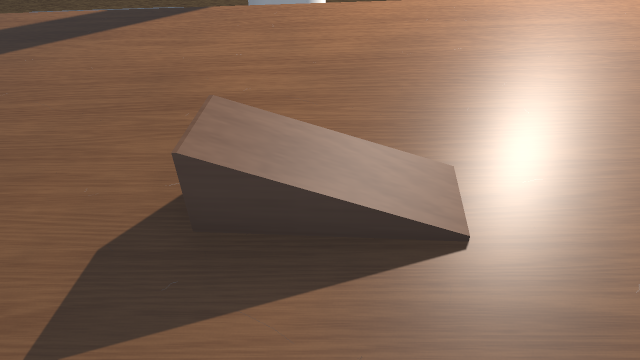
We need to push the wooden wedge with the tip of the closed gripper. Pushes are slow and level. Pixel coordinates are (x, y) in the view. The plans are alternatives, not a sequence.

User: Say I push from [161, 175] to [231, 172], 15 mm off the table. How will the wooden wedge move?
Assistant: It slides along with almost no turn.

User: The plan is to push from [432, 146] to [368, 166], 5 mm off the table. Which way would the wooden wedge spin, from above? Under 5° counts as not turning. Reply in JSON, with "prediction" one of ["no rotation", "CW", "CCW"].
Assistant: {"prediction": "CW"}

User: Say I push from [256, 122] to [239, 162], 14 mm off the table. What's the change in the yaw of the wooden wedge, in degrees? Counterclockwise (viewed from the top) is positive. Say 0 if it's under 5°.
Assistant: 18

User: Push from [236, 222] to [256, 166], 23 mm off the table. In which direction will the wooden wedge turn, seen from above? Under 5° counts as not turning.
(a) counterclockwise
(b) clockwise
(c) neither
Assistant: b

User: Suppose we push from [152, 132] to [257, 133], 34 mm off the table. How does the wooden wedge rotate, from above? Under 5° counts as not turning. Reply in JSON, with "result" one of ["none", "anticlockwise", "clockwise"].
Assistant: {"result": "none"}

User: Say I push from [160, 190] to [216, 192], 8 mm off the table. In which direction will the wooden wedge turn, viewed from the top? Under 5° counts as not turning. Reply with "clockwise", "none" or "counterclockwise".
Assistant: none

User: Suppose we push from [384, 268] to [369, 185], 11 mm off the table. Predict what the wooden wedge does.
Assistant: It slides, and turns counterclockwise by about 25° (seen from above).

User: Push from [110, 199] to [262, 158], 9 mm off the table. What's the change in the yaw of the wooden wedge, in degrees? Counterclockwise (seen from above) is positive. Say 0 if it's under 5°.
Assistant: -22

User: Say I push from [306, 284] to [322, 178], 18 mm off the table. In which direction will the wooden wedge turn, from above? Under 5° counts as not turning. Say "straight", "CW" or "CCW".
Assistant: CCW

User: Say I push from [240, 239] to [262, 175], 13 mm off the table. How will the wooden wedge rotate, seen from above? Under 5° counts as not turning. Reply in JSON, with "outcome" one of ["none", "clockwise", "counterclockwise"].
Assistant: {"outcome": "clockwise"}
